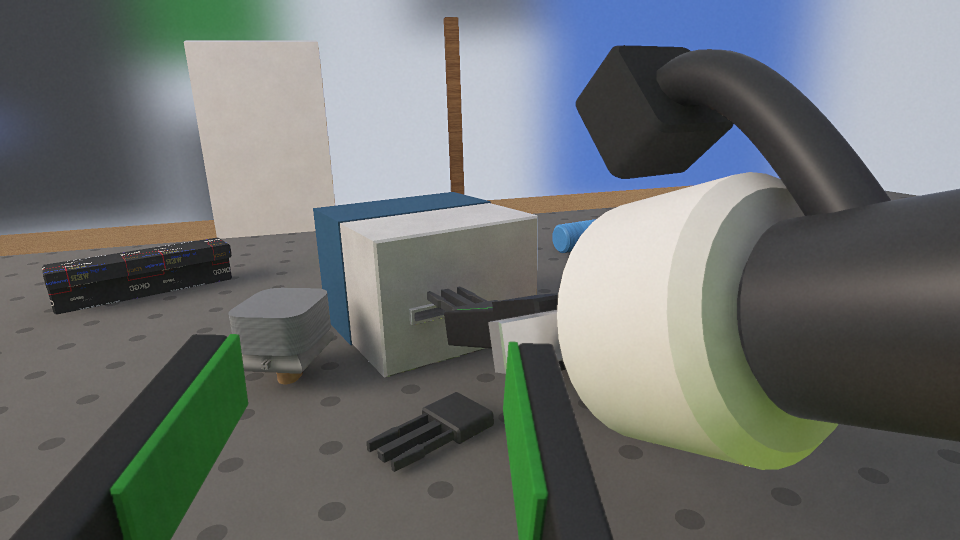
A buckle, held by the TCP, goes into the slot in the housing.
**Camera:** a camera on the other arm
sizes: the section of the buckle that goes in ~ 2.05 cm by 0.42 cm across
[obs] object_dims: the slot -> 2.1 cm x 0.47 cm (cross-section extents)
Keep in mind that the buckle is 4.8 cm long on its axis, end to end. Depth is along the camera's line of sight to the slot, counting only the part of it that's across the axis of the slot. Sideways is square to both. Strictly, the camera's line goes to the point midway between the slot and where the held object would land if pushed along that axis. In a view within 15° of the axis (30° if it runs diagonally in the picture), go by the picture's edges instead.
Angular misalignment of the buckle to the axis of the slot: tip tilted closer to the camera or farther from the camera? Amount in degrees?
closer, 1°

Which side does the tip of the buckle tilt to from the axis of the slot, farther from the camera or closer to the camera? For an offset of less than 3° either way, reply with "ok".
ok

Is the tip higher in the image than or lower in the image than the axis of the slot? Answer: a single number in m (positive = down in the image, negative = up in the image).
-0.0106

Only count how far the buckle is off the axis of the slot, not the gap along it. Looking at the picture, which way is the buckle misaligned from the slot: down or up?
Up

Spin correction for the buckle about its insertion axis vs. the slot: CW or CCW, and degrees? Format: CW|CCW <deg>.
CCW 4

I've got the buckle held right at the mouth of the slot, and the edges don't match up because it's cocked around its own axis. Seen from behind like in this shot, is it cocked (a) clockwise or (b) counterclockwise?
a

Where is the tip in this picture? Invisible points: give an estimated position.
(444,293)

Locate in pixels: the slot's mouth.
(434,312)

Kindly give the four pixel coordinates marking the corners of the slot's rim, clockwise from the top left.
(414,312), (452,303), (453,312), (414,321)

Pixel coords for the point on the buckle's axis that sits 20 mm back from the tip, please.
(465,305)

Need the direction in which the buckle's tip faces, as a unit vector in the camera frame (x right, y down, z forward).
[-0.53, -0.24, 0.81]

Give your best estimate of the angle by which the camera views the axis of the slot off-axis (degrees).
33°

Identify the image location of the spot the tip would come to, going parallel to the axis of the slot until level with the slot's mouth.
(441,291)
